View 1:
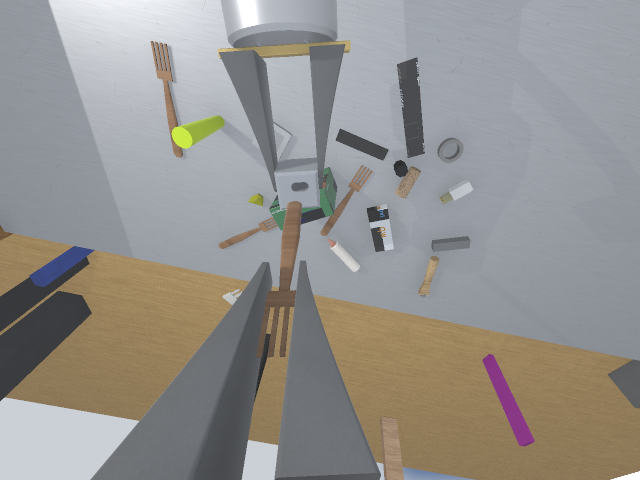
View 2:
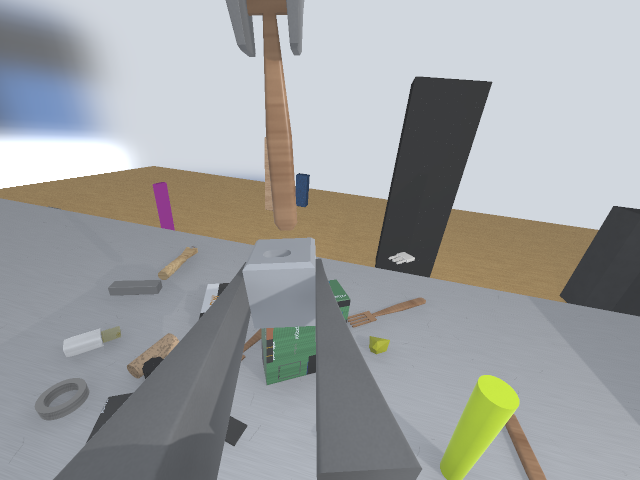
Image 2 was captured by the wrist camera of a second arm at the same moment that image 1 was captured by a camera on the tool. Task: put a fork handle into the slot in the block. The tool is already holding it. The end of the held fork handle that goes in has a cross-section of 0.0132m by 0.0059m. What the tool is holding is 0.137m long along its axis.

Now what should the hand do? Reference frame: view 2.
Tilt the fork handle's back end 6.0 degrees nearer to the camera, pivoting on its leading end. Roll it 2.1 degrees anticlockwise, as seen from its back end. Move the fork handle 6.7 mm to the left and 9.5 mm nearer to the camera. Then guide it straight in.
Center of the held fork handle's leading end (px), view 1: (294, 202)
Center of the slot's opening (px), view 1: (299, 186)
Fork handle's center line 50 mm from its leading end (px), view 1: (290, 238)
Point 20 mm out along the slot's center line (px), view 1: (298, 196)
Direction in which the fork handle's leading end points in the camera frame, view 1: [-0.03, -0.65, 0.76]
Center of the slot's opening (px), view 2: (277, 253)
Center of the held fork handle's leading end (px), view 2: (286, 229)
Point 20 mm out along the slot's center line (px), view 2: (272, 219)
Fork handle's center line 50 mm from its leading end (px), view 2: (278, 135)
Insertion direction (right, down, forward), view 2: [0.03, 0.89, 0.46]
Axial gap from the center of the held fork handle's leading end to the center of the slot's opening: 9.9 mm
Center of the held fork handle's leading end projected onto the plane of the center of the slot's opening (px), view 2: (288, 244)
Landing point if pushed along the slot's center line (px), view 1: (295, 198)
